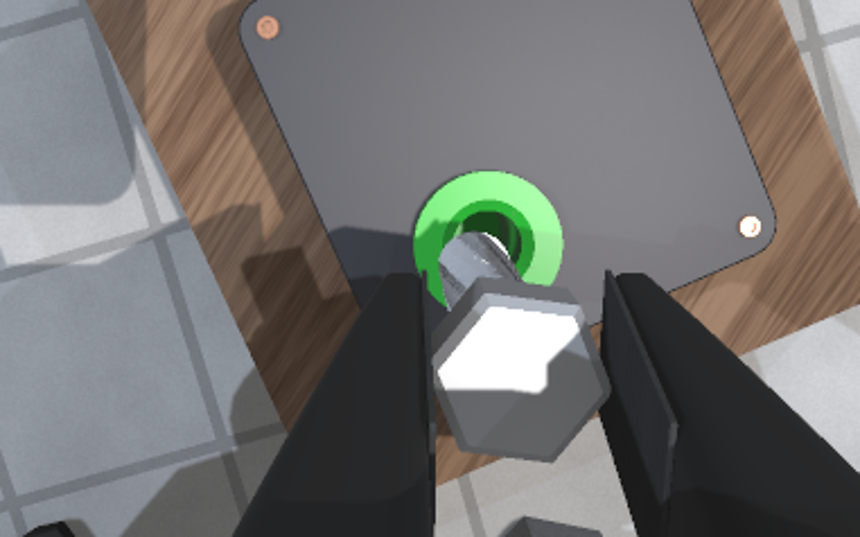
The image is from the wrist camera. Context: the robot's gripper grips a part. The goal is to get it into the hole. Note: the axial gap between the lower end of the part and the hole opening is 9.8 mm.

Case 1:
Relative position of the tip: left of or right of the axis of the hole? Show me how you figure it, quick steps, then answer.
Tip at [473, 265], hole at [488, 246]
Gap along the axis ≈ 9.8 mm
Pushed straight in, it lands at [468, 259]
Its miss has a component of 19.6 px left
Scale that way ≈ 5.7 px/mm
Offset = 19.6 / 5.7 = 3.4 mm
Answer: Left

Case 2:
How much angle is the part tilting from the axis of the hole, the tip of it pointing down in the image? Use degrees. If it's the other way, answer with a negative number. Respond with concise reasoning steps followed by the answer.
Tip at [473, 265]
50 mm back along its center line: [501, 335]
If it were straight, that would be at [503, 307]
The difference has a component of 28.3 px down in the image
At about 7.67 px/mm, that's 28.3 / 7.67 = 3.7 mm
Its back end leans asin(3.7 / 50) = 4° that way, so its tip points up in the image
Answer: -4

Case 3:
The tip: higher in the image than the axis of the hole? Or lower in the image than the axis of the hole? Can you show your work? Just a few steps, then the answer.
Tip at [473, 265], hole at [488, 246]
Gap along the axis ≈ 9.8 mm
Pushed straight in, it lands at [468, 259]
Its miss has a component of 13.2 px down in the image
Scale that way ≈ 5.68 px/mm
Offset = 13.2 / 5.68 = 2.3 mm
Answer: Lower

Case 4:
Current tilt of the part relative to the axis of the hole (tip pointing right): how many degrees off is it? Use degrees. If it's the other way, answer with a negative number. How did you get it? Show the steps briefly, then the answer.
Tip at [473, 265]
50 mm back along its center line: [501, 335]
If it were straight, that would be at [503, 307]
The difference has a component of 1.5 px left
At about 7.75 px/mm, that's 1.5 / 7.75 = 0.2 mm
Its back end leans asin(0.2 / 50) = 0° that way
Answer: 0
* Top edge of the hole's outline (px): [488, 211]
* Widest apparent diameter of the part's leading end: 69 px
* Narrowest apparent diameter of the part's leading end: 67 px
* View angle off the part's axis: 11°
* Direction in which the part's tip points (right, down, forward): [-0.02, -0.21, 0.98]
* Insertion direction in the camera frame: [-0.02, -0.14, 0.99]
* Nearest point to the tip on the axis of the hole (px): [493, 251]
